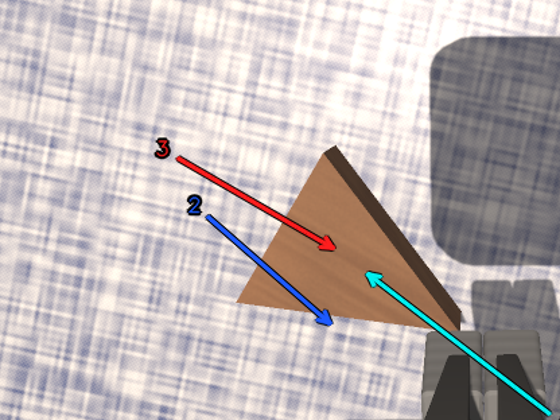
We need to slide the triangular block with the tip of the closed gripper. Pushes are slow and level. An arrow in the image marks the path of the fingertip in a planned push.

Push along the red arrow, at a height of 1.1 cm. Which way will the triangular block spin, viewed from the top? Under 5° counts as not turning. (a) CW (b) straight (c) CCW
b
